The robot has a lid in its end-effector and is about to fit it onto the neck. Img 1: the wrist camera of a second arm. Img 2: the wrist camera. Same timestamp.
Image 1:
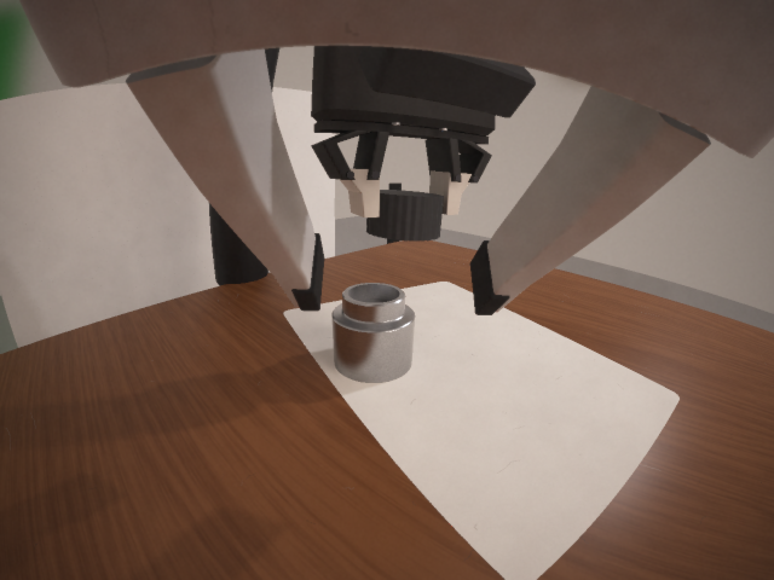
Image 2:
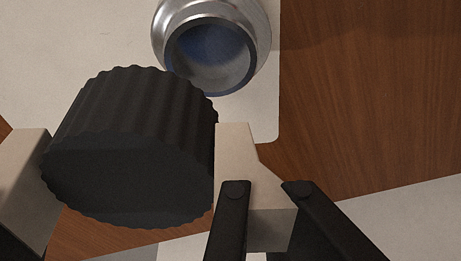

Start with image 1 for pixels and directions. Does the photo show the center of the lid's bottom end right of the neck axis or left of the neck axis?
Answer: right
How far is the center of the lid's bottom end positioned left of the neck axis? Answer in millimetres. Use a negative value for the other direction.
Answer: -18.5
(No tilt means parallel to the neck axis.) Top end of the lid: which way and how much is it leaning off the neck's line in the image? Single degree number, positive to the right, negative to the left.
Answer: 2°
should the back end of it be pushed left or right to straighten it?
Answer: left
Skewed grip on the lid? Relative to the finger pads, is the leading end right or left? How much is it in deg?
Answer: left, 2 degrees
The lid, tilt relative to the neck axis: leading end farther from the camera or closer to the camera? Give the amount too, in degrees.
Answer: 0 degrees
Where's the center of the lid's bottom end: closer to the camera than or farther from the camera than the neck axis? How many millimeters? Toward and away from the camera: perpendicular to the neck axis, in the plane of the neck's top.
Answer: farther, 8.7 mm
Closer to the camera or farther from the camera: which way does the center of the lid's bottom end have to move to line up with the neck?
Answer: closer
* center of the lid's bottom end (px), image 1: (403, 233)
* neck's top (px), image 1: (373, 292)
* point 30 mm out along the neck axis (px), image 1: (374, 249)
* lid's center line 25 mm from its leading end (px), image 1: (405, 196)
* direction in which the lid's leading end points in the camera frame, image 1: [-0.06, 0.94, 0.34]
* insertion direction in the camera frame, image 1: [-0.03, 0.94, 0.35]
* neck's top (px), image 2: (210, 61)
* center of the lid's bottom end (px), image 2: (150, 124)
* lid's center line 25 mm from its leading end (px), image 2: (133, 183)
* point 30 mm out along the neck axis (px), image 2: (209, 105)
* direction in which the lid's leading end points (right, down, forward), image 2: [0.01, -0.71, 0.70]
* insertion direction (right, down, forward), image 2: [-0.02, -0.72, 0.70]
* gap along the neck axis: 40.1 mm
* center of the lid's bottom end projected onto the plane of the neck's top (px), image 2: (165, 61)
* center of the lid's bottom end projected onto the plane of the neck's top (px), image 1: (400, 289)
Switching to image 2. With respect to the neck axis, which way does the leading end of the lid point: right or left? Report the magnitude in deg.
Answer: right, 2 degrees
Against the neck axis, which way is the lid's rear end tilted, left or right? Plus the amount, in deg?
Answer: left, 2 degrees
